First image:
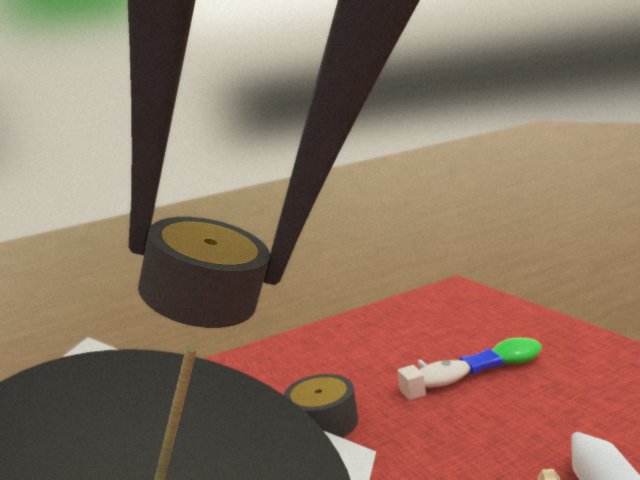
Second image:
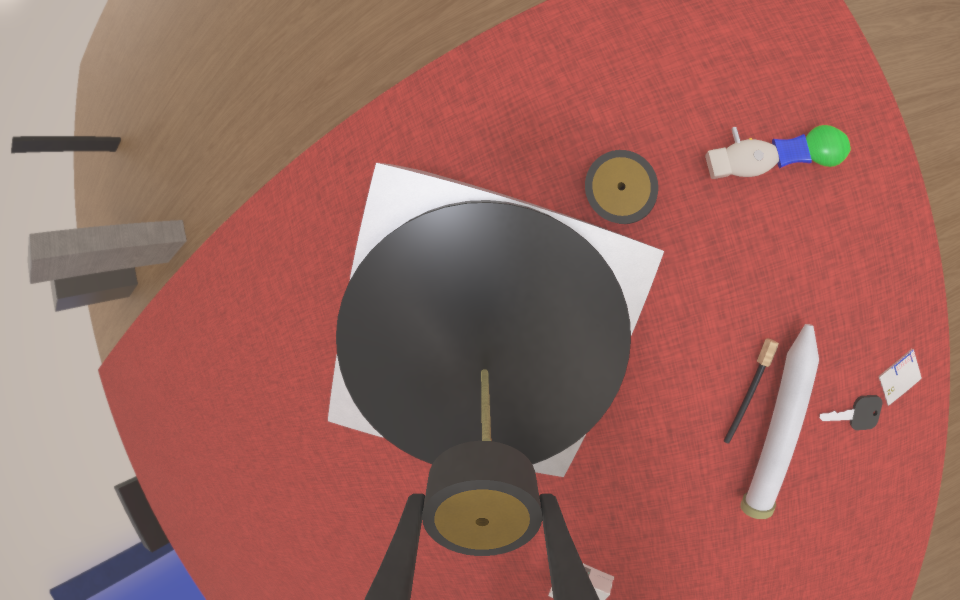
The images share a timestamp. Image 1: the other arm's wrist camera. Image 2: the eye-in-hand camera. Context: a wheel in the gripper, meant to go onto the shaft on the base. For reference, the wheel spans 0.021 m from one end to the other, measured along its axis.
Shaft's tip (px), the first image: [191, 348]
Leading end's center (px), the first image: [197, 297]
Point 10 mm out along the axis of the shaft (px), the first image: [197, 324]
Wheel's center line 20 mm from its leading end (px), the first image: [210, 244]
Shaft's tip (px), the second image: [486, 441]
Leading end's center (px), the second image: [482, 480]
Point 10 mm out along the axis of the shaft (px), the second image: [487, 457]
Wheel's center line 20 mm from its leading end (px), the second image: [482, 520]
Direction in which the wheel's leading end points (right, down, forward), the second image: [0.01, -0.30, 0.95]
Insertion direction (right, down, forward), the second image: [0.00, -0.30, 0.95]
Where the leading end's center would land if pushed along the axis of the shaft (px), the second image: [481, 445]
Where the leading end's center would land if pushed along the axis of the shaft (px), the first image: [185, 350]
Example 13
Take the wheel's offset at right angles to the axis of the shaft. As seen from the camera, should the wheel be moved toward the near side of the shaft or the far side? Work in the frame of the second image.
near
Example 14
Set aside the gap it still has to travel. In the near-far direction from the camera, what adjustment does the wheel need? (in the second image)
Move it nearer the camera.
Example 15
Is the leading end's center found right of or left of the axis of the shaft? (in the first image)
Left
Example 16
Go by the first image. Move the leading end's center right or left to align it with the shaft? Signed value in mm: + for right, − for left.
+2.0
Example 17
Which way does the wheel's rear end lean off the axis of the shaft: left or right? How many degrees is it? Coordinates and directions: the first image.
0°
